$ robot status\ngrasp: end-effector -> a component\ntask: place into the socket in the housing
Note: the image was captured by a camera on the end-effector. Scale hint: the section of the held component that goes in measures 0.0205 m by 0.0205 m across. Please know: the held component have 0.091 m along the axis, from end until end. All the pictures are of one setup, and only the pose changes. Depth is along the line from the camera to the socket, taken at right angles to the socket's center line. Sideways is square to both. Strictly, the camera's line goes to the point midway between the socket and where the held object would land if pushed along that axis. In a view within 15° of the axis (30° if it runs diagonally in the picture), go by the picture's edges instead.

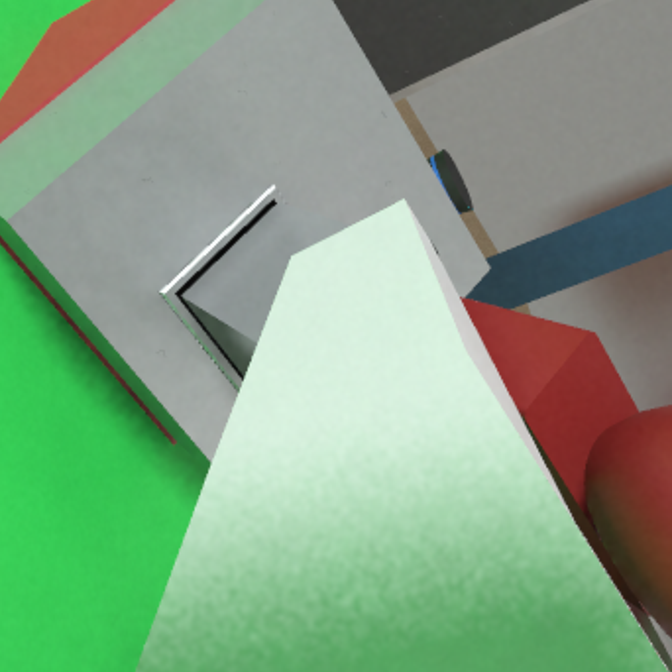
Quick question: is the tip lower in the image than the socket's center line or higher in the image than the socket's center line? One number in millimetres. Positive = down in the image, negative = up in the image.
-0.1
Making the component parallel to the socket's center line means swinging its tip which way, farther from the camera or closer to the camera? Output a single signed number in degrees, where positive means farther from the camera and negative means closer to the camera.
0
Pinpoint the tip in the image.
(263, 294)
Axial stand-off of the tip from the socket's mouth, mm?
0.9 mm

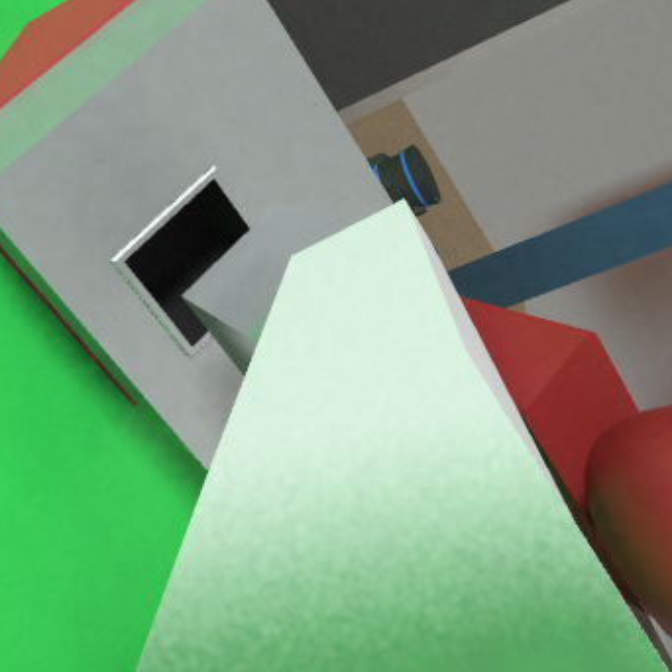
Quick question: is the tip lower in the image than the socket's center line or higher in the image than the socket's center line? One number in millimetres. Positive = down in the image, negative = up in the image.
0.0
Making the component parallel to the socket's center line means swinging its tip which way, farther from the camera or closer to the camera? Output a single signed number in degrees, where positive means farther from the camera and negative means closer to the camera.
0
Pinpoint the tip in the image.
(263, 294)
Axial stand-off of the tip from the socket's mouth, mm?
20.3 mm

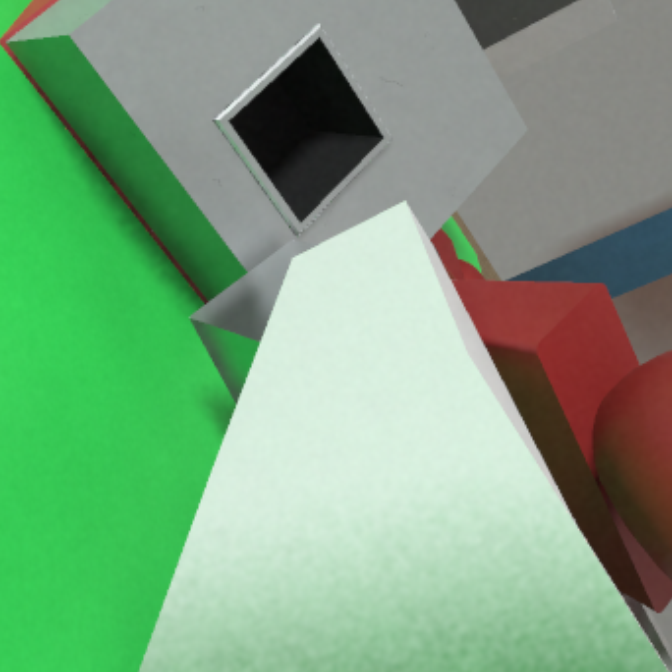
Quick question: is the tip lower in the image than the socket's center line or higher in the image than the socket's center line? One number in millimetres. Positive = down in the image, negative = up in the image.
31.8
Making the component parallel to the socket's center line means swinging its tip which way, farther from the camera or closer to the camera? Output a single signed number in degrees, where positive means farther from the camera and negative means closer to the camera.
-1
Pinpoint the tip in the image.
(267, 332)
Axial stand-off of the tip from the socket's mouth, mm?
1.2 mm

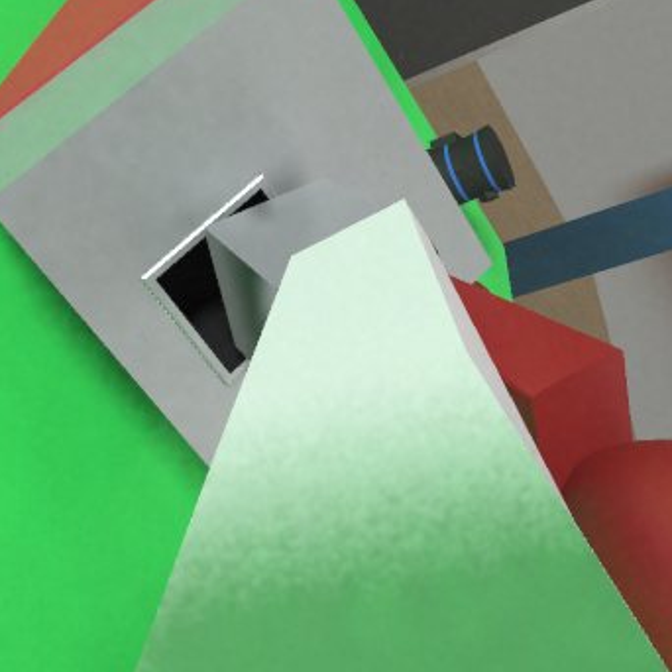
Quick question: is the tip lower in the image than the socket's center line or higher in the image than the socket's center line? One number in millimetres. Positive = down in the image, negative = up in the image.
-5.6
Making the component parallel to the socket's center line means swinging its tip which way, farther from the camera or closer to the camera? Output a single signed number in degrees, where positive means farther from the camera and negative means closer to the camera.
2
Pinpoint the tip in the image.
(276, 259)
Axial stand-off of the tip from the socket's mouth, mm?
1.2 mm

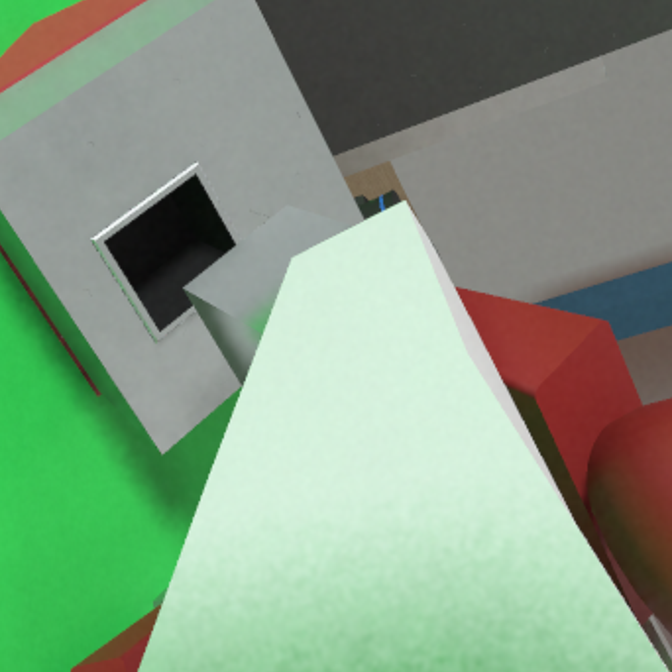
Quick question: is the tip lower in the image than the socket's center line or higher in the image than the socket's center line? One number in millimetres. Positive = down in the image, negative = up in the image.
0.0
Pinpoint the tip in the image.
(263, 296)
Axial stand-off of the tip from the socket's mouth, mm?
30.0 mm

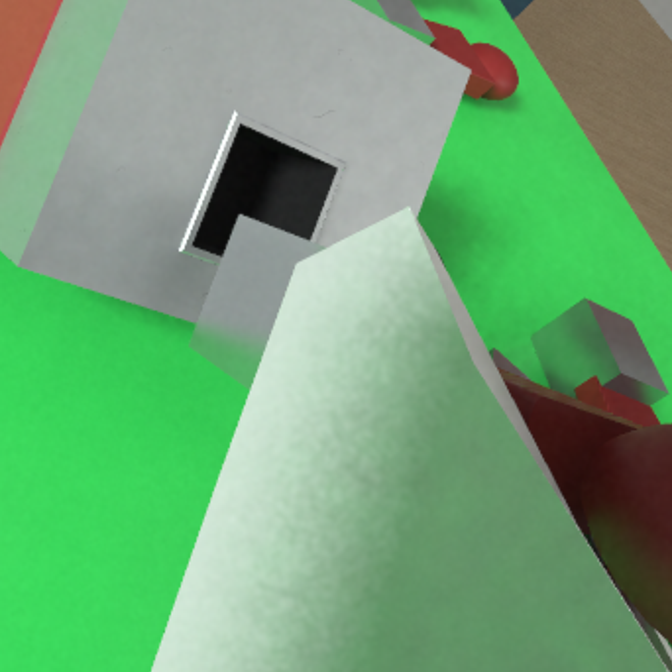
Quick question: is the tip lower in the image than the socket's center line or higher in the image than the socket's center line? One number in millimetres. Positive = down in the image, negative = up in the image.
13.3
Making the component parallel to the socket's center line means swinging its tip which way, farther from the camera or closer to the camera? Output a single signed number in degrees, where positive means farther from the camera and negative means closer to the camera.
1
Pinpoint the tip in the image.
(265, 296)
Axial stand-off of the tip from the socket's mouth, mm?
9.6 mm

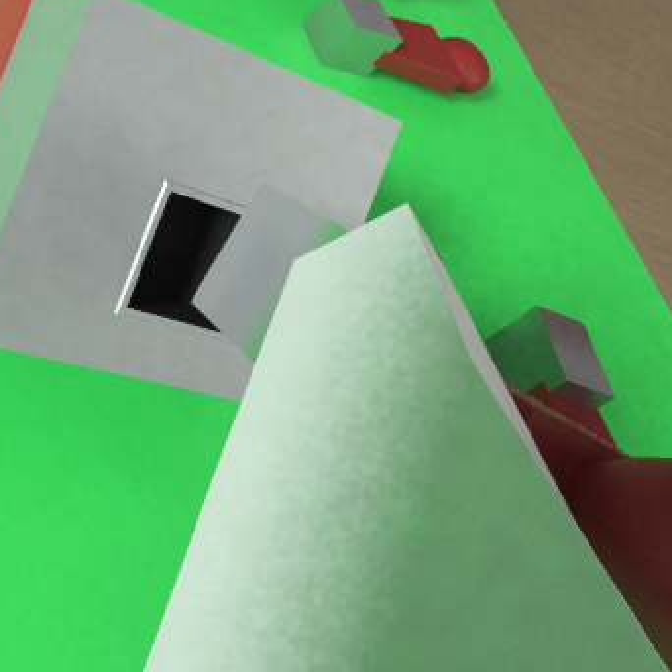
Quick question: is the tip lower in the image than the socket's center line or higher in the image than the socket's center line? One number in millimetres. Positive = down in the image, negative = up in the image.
-5.9
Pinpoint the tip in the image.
(274, 266)
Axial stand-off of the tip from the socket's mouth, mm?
21.2 mm

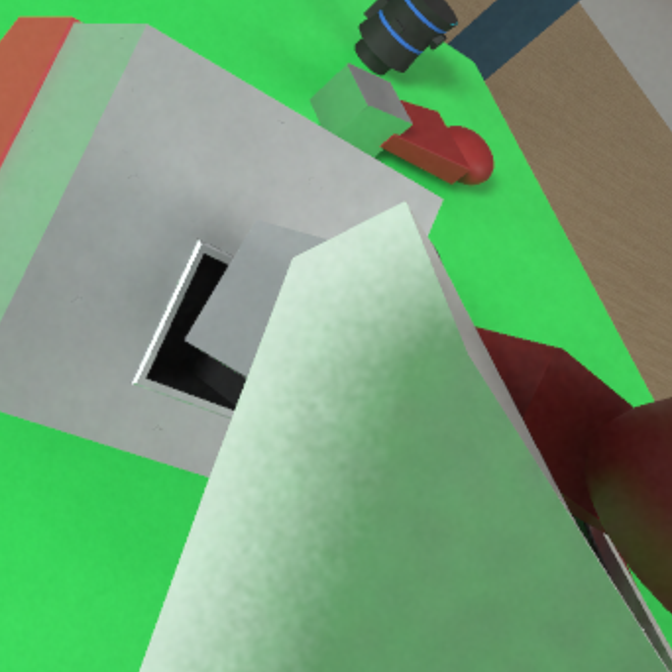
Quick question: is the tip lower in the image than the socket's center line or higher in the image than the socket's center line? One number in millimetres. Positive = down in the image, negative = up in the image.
-6.5
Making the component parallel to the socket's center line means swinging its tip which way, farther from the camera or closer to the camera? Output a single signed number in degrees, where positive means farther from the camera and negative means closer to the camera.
-2
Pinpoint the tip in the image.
(266, 310)
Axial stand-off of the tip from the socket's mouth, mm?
7.7 mm
